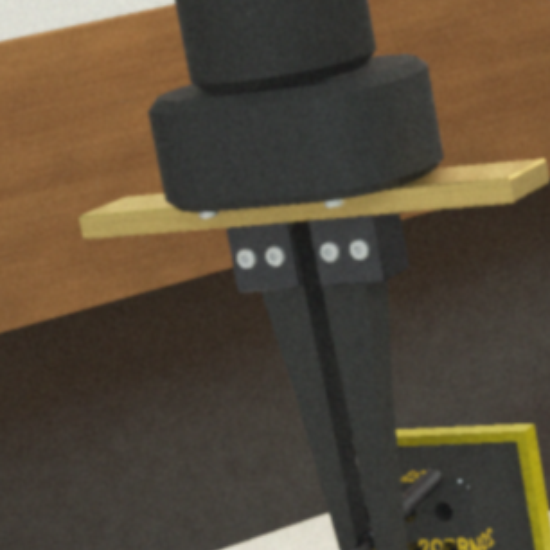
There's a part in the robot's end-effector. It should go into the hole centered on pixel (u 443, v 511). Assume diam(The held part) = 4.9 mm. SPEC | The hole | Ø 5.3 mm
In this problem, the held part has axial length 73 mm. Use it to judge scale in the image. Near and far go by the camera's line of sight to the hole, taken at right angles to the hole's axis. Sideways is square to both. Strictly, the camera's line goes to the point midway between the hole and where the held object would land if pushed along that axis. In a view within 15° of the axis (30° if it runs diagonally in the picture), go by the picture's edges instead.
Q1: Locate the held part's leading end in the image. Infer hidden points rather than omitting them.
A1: (435, 476)

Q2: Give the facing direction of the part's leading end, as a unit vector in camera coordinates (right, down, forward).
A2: [0.46, -0.45, 0.77]

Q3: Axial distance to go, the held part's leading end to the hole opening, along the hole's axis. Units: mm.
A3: 0.5 mm

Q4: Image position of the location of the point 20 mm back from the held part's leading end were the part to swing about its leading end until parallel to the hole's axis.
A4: (401, 501)

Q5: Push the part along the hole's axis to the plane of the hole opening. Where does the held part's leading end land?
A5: (436, 475)

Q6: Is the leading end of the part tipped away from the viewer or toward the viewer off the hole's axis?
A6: Toward

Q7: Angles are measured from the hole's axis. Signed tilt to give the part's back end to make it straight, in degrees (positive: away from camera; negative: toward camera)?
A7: -11°

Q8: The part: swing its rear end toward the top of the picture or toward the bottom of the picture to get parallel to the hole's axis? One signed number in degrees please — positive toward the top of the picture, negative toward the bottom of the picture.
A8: 5
